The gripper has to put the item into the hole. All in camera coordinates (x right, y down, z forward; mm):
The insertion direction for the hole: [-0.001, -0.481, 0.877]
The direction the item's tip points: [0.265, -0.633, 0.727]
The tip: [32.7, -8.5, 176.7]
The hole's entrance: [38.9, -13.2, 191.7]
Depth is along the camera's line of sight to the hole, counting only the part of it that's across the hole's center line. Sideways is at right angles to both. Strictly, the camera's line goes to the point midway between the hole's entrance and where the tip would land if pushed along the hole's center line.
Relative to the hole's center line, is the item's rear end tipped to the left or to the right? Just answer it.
left
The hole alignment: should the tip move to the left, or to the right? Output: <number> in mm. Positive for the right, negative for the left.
4.4
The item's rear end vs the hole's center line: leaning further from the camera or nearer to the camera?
further
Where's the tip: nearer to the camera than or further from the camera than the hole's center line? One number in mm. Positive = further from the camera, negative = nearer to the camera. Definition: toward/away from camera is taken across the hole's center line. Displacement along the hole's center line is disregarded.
-5.4
